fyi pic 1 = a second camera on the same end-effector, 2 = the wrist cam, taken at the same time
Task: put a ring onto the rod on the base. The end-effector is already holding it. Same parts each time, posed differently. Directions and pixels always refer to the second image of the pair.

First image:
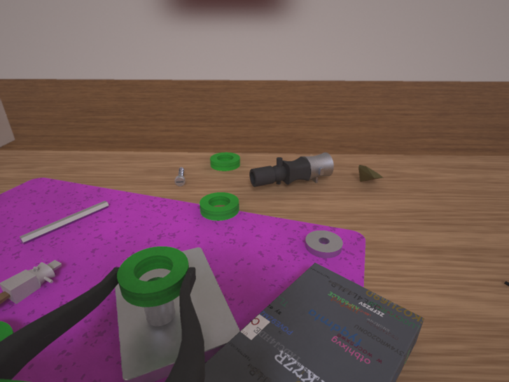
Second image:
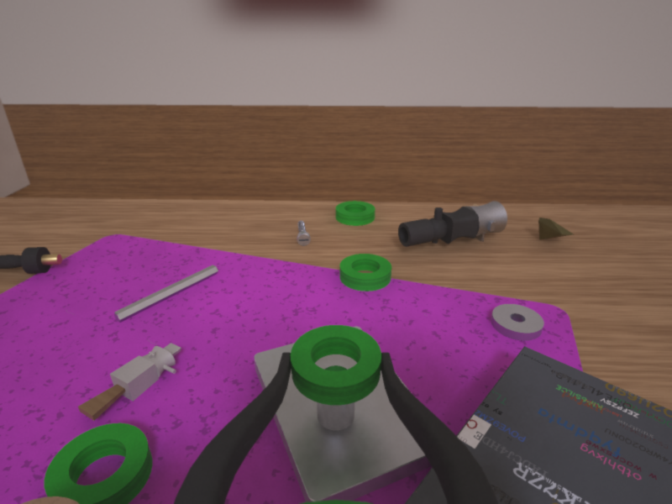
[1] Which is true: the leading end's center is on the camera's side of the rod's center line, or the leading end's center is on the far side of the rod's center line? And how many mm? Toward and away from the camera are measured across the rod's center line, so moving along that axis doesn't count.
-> Far side, 2 mm

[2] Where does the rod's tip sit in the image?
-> [335, 375]

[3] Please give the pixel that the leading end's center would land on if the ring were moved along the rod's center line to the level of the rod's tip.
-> [336, 372]

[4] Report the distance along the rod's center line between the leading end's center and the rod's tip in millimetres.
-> 1 mm

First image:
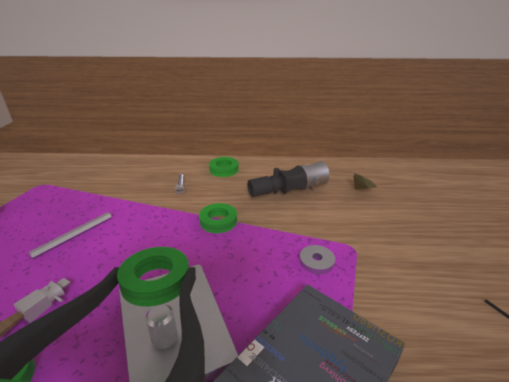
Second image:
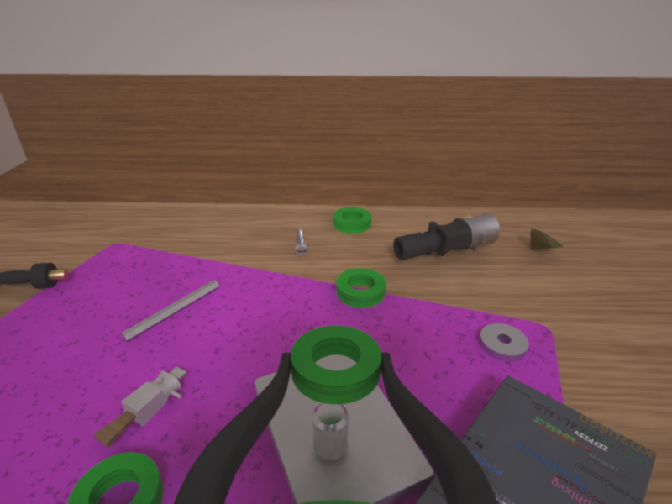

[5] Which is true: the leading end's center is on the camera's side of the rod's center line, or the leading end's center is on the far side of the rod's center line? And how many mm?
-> 0 mm

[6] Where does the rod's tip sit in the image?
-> [330, 413]

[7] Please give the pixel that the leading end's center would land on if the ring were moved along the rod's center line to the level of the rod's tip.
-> [335, 413]

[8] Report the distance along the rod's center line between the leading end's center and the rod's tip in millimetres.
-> 27 mm

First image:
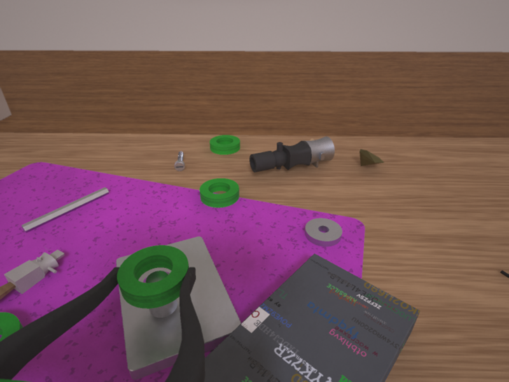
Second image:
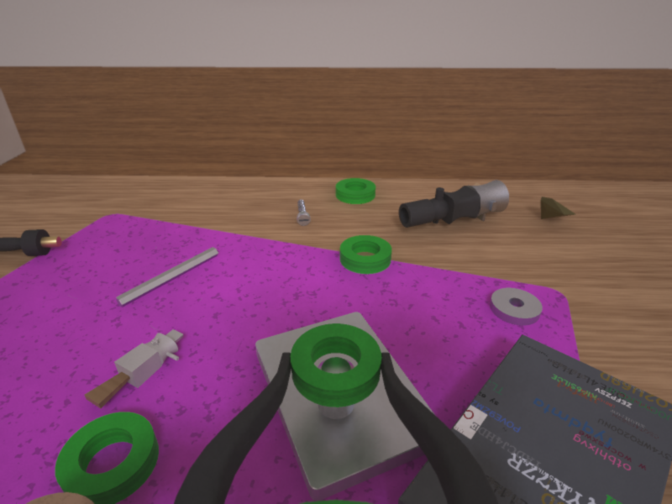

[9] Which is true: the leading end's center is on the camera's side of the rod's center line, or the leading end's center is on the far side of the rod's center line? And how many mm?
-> Camera's side, 2 mm

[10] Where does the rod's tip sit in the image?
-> [336, 367]

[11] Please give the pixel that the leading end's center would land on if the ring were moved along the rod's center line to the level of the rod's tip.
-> [335, 371]

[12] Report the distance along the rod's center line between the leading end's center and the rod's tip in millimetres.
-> 0 mm

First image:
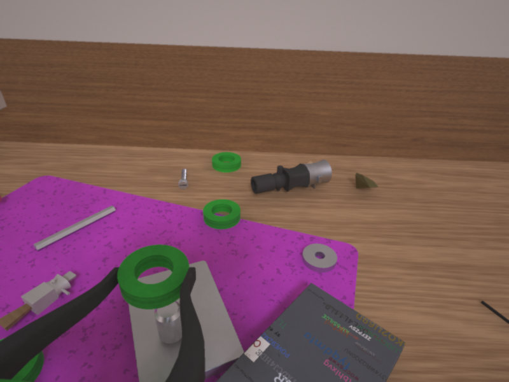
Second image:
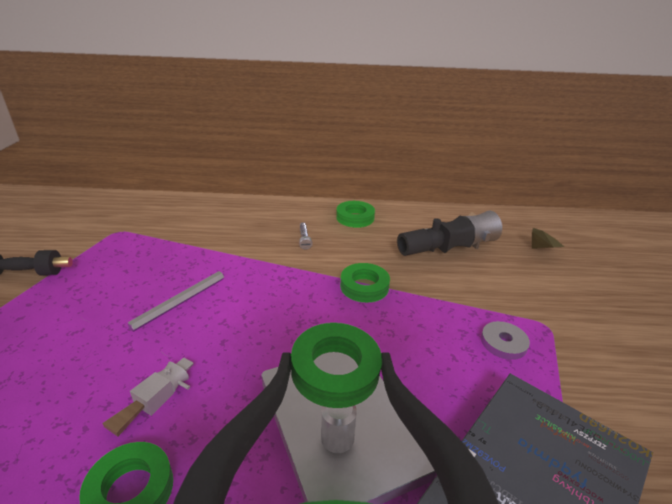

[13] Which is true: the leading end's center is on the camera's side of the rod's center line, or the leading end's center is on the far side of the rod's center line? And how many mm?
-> Camera's side, 3 mm

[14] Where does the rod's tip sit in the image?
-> [339, 407]

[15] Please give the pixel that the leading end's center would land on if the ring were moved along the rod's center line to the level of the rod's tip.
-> [333, 412]

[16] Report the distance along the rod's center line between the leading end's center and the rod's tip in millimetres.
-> 28 mm

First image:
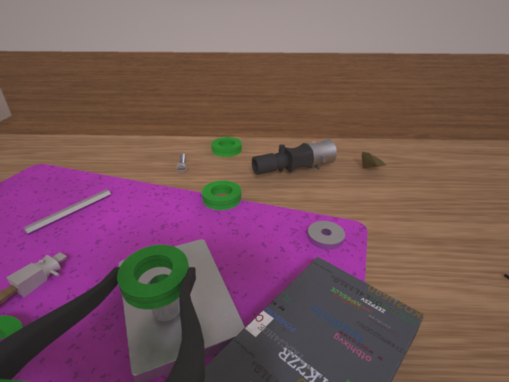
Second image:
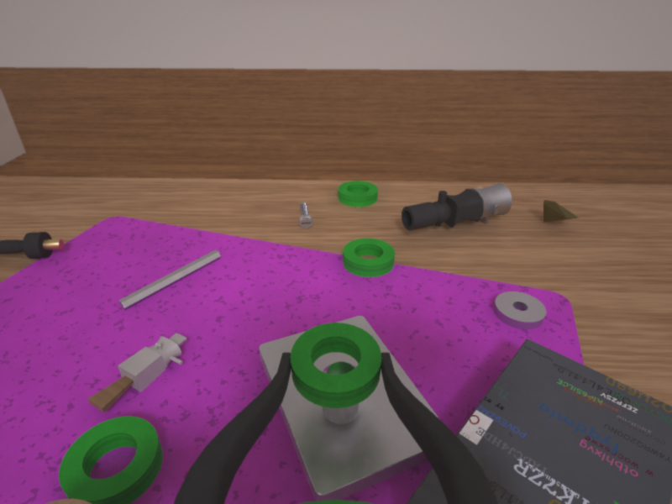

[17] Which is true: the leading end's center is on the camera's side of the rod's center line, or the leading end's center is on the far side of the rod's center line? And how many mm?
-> 0 mm

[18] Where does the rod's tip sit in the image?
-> [341, 372]

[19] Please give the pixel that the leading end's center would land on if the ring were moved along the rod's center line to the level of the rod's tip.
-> [335, 372]

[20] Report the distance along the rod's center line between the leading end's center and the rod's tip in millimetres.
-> 1 mm
